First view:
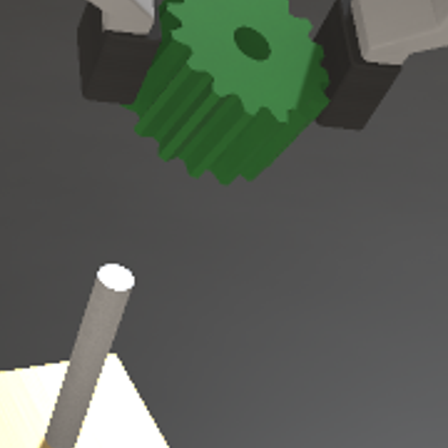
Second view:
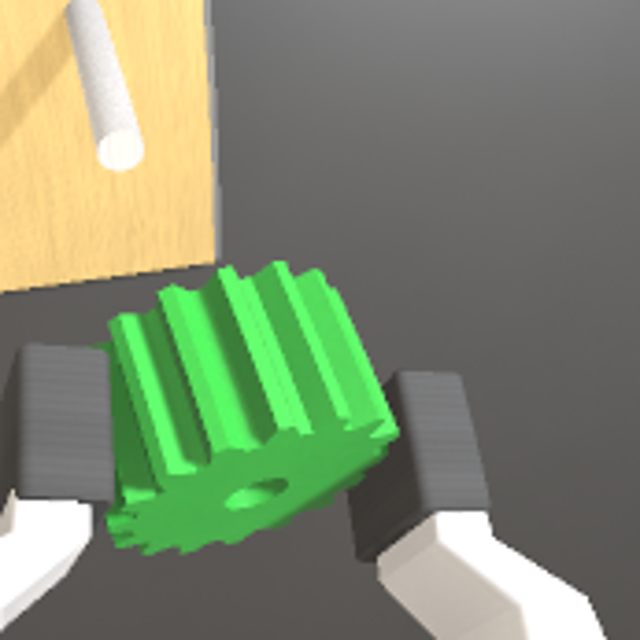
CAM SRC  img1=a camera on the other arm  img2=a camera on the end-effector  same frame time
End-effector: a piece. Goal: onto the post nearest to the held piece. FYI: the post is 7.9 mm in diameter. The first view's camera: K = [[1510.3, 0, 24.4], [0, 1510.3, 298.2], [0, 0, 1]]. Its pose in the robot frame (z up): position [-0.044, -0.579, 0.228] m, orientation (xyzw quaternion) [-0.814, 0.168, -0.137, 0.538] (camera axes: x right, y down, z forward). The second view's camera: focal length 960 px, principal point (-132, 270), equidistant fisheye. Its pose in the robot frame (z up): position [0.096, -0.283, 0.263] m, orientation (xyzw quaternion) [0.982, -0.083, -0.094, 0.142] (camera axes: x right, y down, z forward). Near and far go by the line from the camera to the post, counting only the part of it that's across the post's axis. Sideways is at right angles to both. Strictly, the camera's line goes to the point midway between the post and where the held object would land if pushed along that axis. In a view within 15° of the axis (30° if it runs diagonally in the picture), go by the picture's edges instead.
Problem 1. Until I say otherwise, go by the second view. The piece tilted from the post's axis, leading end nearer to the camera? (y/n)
yes
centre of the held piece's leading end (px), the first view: (197, 108)
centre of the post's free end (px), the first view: (116, 277)
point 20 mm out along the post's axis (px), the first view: (139, 208)
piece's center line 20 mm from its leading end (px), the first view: (251, 44)
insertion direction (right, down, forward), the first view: [-0.20, 0.71, 0.68]
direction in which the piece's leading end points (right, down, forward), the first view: [-0.42, 0.50, 0.75]
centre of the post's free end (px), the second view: (120, 151)
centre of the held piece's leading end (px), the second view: (206, 349)
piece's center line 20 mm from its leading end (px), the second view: (256, 491)
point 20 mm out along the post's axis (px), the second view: (139, 224)
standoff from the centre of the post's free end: 46.4 mm
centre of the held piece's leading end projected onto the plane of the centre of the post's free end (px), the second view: (151, 150)
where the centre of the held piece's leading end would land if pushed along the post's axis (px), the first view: (137, 276)
